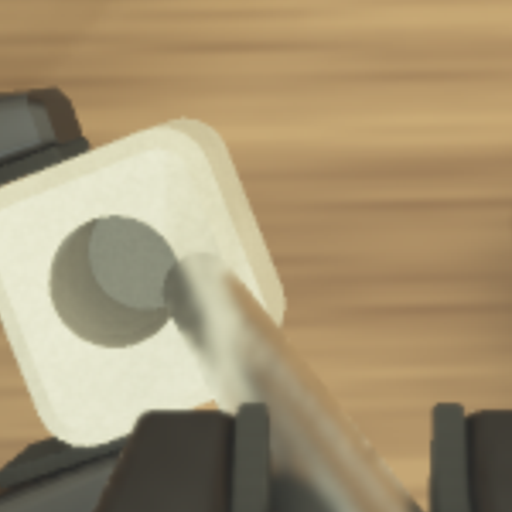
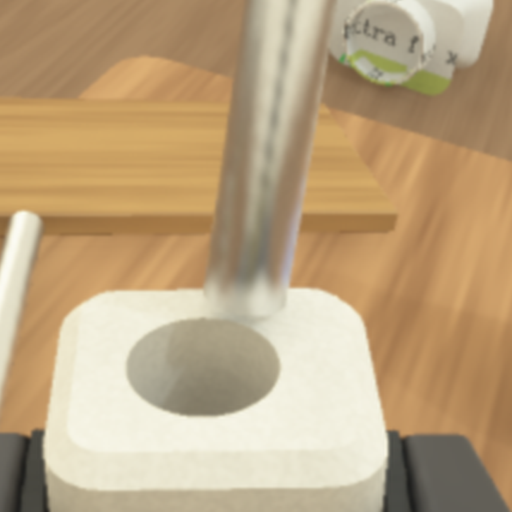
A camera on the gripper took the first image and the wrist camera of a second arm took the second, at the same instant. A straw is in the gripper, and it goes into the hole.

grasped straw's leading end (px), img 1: x=200, y=290
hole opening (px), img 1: x=114, y=281
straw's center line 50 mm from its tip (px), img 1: x=277, y=408
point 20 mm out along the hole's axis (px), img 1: x=87, y=307
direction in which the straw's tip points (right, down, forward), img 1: [-0.20, -0.06, 0.98]
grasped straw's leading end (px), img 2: x=244, y=296
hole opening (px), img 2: x=202, y=364
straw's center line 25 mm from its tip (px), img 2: x=281, y=58
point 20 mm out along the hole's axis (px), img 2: x=201, y=185
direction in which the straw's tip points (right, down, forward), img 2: [-0.13, 0.93, 0.35]
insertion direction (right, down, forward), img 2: [0.01, 0.86, 0.51]
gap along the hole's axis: 1.6 mm
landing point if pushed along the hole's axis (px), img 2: x=244, y=308
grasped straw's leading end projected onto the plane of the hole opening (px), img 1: x=202, y=288

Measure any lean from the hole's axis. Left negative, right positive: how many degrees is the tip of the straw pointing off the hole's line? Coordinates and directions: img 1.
-12°

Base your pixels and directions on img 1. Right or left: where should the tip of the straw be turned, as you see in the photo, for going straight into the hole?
right

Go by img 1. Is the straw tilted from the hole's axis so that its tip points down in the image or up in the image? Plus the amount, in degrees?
up, 4 degrees

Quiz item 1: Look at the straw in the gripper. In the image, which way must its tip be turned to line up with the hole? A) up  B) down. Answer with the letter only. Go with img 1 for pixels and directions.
B

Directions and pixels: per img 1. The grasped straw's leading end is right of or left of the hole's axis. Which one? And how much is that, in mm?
right, 9.9 mm

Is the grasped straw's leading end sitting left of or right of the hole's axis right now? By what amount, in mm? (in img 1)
right, 9.9 mm

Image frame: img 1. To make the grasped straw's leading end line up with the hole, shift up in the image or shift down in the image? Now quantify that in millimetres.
up, 0.7 mm

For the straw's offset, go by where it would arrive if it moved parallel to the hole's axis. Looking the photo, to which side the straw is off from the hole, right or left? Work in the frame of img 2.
Right

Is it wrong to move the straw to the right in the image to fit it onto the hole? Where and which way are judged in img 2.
Yes
